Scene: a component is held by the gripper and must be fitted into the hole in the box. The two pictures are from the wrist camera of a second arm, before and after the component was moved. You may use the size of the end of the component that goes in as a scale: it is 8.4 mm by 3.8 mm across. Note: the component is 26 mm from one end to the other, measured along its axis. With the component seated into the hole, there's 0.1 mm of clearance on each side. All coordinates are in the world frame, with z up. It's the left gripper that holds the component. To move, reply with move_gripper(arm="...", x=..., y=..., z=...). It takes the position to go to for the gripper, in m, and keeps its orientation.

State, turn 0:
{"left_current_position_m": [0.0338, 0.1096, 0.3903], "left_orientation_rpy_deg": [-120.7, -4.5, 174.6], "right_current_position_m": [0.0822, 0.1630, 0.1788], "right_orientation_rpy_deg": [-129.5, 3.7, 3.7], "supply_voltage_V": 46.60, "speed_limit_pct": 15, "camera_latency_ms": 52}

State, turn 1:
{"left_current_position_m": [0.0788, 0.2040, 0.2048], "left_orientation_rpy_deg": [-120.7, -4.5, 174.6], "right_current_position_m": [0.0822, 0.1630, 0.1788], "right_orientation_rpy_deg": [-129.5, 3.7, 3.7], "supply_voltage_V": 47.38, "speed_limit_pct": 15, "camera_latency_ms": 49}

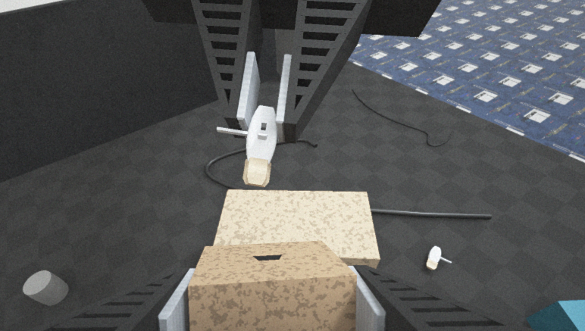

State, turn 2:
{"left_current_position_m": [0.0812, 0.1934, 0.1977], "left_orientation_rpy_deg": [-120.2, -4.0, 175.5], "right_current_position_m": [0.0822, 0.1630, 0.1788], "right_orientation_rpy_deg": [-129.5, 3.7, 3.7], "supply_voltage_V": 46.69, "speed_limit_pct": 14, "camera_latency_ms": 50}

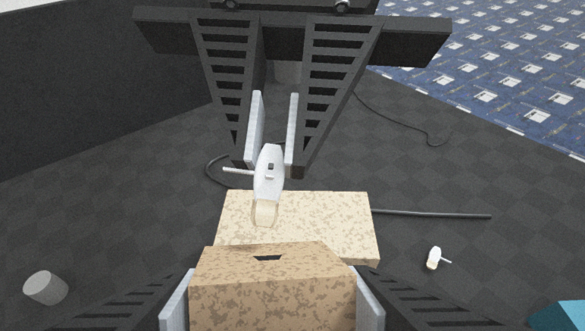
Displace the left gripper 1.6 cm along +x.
move_gripper(arm="left", x=0.0972, y=0.1934, z=0.1977)
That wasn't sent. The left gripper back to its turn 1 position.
move_gripper(arm="left", x=0.0788, y=0.2040, z=0.2048)
